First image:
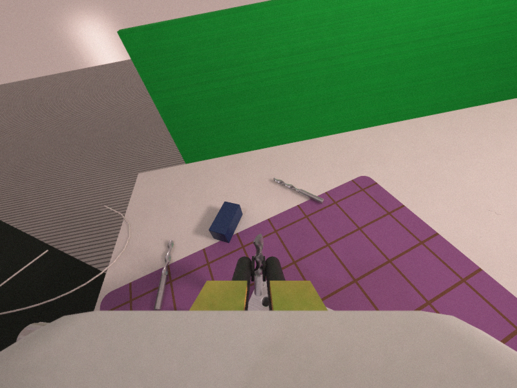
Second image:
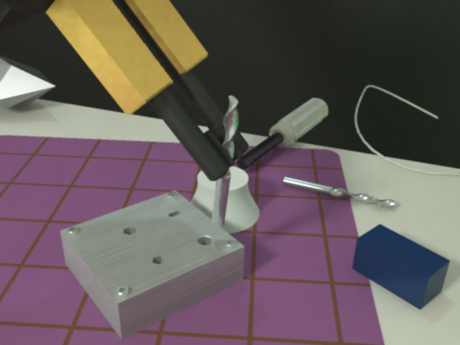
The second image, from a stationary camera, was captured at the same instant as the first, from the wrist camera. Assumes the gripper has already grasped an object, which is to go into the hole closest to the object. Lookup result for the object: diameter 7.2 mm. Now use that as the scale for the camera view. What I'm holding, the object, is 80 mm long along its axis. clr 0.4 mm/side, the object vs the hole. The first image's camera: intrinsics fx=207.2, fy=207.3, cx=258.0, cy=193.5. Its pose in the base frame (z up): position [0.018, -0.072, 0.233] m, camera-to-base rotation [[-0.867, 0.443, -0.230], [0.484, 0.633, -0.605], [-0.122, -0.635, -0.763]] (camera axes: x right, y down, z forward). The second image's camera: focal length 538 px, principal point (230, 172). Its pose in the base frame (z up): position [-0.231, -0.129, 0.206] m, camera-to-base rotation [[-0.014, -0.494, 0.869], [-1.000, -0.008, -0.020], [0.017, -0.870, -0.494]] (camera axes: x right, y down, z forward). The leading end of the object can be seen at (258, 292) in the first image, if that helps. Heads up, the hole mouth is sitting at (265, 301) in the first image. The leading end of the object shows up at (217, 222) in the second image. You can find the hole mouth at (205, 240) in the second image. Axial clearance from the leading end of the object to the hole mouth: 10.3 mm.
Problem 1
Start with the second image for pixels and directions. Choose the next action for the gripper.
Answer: Tilt the object's tail end 5 degrees left and 11 degrees away from the camera, pivoting on its leading end. Shift the object 7.2 mm left and 2.3 mm towards the camera. Then push it straight in.
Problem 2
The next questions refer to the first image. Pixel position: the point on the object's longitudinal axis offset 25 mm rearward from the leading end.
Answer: (258, 279)
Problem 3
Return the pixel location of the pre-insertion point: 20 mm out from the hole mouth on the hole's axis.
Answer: (263, 295)
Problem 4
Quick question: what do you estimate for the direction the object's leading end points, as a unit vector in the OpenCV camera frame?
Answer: [0.00, 0.76, 0.65]
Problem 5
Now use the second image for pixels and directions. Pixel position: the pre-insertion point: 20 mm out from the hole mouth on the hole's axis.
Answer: (204, 210)
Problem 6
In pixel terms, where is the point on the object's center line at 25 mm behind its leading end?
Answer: (222, 189)
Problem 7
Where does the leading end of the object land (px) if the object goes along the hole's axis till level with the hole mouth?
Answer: (217, 237)
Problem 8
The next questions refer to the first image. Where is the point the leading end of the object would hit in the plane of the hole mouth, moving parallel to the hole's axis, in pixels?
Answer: (259, 295)
